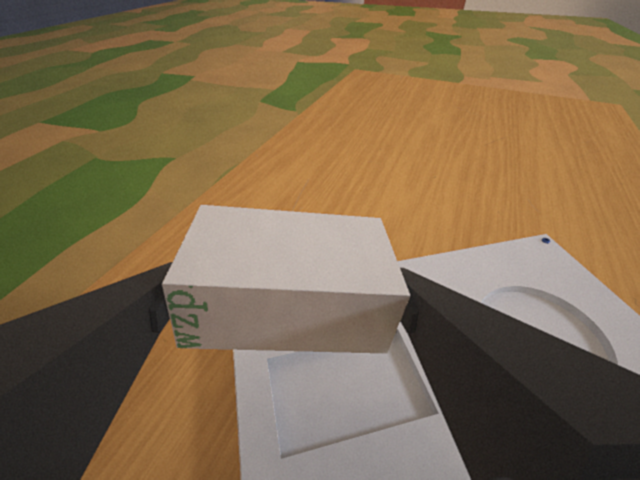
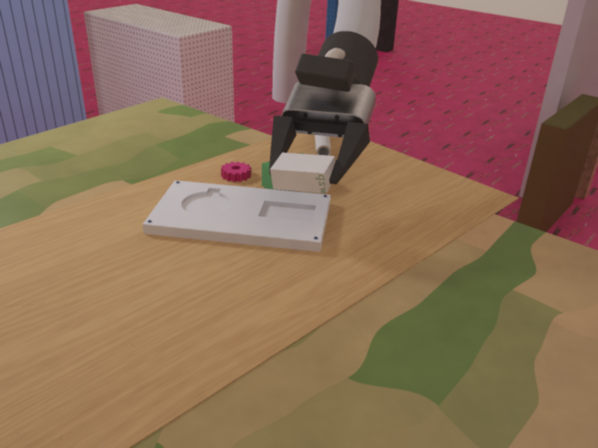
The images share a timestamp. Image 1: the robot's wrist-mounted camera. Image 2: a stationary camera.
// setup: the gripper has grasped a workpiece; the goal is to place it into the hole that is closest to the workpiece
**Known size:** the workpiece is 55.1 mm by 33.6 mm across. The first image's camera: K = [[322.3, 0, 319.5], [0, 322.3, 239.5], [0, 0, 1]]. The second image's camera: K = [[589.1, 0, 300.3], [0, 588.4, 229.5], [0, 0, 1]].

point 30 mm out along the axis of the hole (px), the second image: (288, 185)
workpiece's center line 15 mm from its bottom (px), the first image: (290, 266)
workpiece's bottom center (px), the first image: (287, 303)
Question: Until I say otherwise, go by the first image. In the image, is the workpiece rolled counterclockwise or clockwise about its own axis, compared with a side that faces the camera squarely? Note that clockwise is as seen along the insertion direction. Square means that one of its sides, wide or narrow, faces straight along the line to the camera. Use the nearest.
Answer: counterclockwise
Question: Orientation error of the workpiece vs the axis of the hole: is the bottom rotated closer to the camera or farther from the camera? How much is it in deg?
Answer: 7° closer
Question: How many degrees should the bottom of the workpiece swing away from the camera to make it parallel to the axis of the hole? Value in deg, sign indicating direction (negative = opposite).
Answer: 7
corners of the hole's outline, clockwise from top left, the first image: (266, 358), (398, 328), (439, 413), (280, 458)
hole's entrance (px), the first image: (347, 384)
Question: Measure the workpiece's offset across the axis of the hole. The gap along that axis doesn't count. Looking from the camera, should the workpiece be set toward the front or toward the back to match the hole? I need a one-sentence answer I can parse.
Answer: It should be set toward the front.
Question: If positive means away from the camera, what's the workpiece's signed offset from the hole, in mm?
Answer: +7 mm
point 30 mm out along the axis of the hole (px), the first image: (354, 343)
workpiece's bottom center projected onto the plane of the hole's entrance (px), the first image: (293, 365)
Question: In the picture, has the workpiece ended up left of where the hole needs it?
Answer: Yes
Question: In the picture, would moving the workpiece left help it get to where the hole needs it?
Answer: No
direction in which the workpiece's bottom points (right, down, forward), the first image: [-0.12, 0.80, 0.58]
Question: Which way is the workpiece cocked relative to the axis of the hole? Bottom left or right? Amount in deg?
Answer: 6° left
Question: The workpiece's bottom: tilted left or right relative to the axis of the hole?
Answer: left
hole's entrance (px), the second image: (287, 210)
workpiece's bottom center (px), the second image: (304, 182)
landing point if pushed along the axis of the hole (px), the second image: (303, 217)
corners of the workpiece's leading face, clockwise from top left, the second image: (285, 172), (336, 176), (326, 193), (273, 189)
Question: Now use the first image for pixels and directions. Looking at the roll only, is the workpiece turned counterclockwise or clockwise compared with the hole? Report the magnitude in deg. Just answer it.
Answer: 12° clockwise
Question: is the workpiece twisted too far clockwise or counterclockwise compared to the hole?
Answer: clockwise
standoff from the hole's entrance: 41 mm
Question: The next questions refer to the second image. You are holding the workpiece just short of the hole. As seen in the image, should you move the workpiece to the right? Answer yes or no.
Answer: No
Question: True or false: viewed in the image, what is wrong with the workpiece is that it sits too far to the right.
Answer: True
